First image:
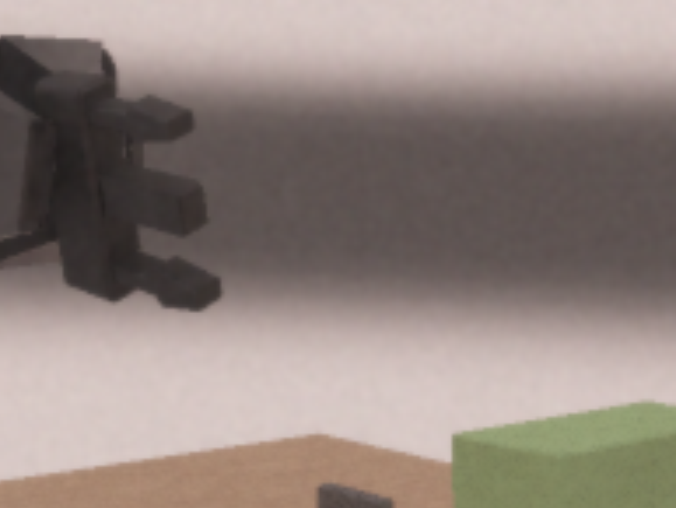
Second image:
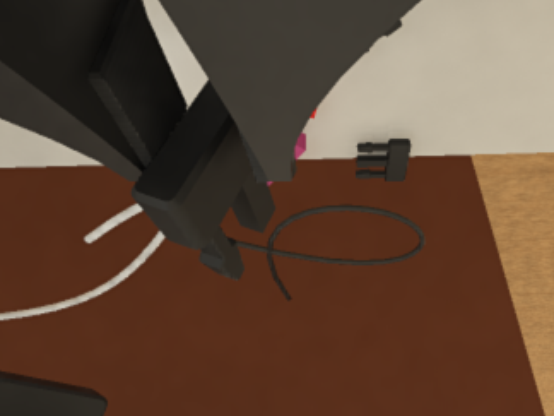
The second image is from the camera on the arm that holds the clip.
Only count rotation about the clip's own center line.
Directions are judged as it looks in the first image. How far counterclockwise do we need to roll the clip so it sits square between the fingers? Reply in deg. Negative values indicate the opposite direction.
-20
